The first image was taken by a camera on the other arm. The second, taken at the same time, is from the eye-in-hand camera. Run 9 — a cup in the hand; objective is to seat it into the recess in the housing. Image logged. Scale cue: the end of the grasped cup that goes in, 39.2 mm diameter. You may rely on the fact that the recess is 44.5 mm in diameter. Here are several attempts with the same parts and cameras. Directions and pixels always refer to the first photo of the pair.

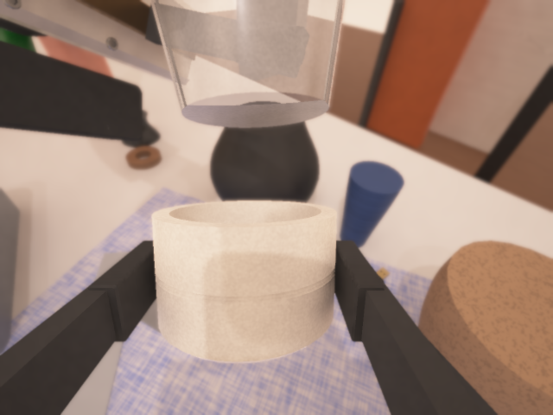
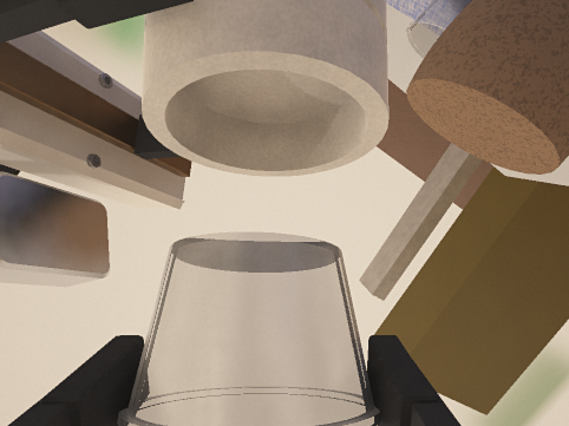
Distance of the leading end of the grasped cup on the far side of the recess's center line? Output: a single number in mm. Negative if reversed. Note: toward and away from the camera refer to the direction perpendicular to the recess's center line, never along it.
-4.8

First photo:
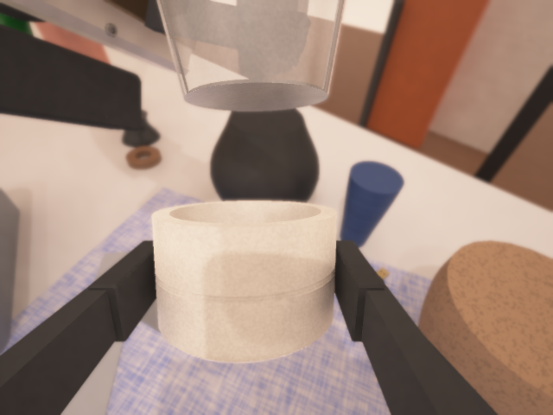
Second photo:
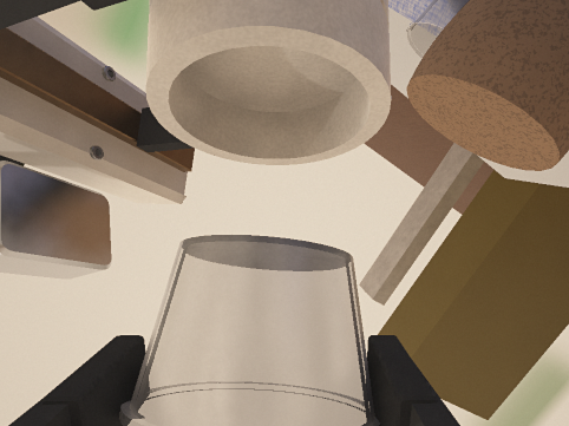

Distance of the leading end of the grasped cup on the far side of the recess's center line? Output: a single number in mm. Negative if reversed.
-2.8

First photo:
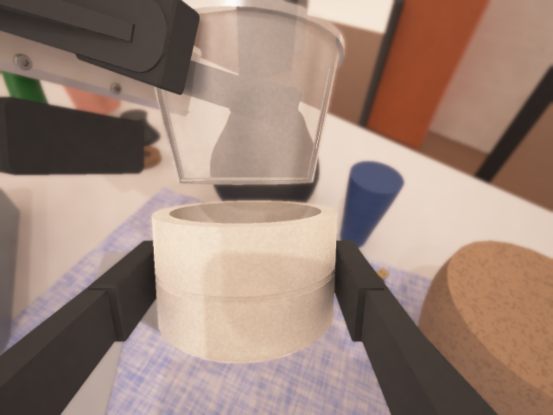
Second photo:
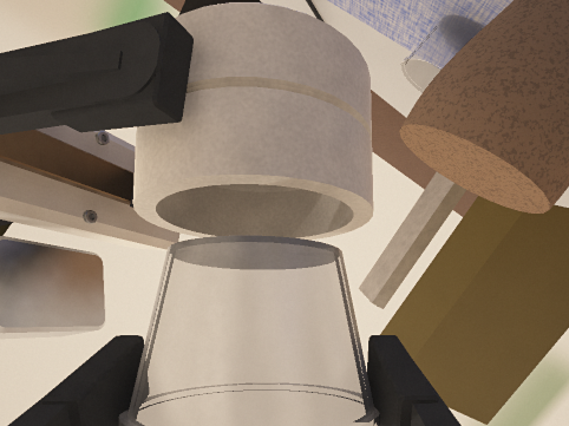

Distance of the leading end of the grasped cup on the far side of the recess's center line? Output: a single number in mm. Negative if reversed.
0.0

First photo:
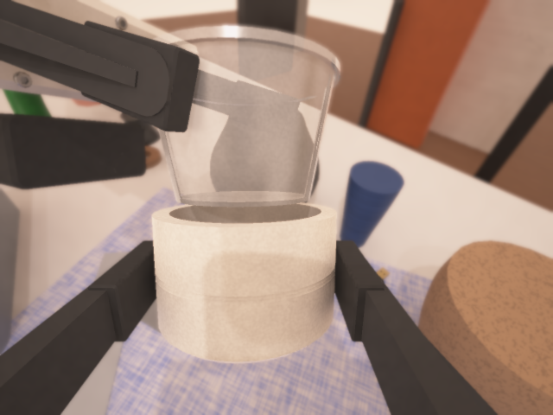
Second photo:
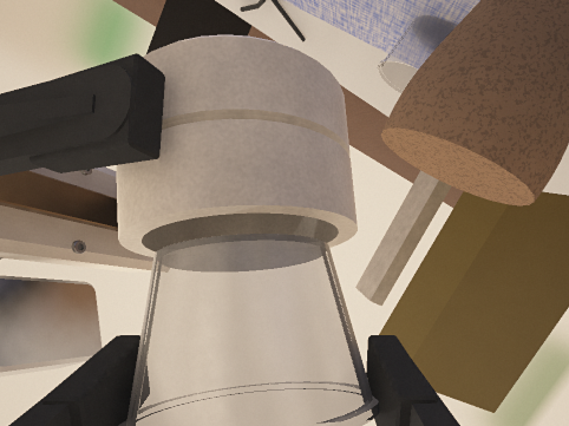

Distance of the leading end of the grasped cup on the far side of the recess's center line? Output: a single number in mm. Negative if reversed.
+0.6
